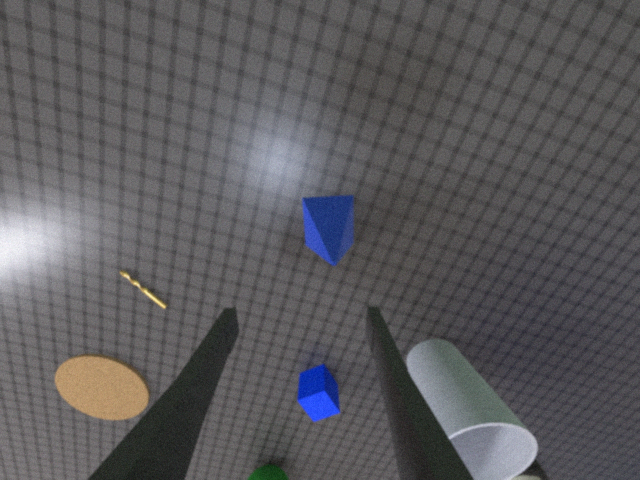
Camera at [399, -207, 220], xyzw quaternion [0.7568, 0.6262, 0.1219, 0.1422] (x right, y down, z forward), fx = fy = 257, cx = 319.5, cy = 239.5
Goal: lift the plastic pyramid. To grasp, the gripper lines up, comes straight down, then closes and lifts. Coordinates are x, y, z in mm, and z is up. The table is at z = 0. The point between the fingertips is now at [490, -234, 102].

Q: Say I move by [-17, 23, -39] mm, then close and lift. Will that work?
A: Yes
